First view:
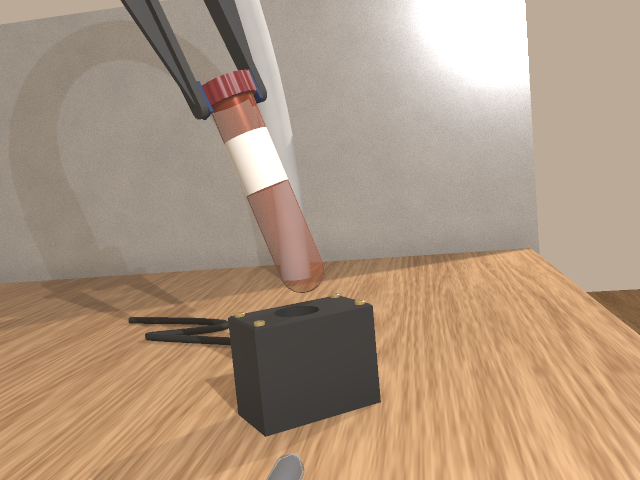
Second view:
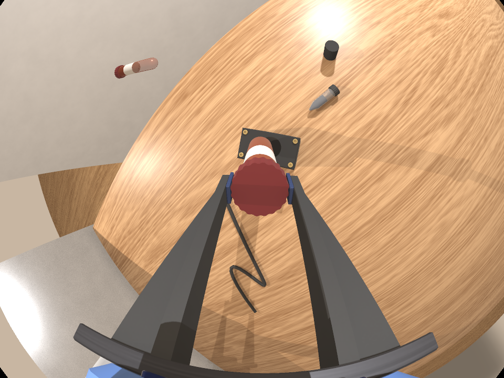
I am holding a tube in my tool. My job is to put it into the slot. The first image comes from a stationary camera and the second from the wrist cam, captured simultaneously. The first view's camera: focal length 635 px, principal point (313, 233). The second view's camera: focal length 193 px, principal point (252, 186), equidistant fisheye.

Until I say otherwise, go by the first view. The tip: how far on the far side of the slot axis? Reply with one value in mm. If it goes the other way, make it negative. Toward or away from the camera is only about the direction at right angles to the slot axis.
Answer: 5
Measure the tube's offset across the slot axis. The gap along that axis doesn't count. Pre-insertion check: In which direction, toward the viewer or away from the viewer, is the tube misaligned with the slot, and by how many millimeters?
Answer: Away from the viewer, 5 mm
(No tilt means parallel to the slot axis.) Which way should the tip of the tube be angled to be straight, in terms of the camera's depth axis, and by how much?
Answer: Away from the camera, 3°
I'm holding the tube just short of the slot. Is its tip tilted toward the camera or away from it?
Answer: Toward the camera.
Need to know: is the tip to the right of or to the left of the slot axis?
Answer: Right
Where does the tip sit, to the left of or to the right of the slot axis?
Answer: Right
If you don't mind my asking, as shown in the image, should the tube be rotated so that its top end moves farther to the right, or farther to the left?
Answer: Its top end should move 17° farther to the right.
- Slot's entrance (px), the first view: (296, 311)
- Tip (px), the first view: (310, 290)
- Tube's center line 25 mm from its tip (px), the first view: (294, 252)
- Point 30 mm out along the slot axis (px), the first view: (291, 260)
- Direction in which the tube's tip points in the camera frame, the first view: [0.38, 0.92, 0.05]
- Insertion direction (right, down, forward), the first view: [0.09, 0.99, 0.10]
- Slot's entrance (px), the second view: (270, 147)
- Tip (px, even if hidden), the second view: (260, 145)
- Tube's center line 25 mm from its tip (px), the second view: (260, 150)
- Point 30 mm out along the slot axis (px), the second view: (265, 146)
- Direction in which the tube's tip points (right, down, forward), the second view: [0.04, -0.39, 0.92]
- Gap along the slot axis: 10 mm
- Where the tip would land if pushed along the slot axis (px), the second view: (262, 146)
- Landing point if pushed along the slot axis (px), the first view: (312, 307)
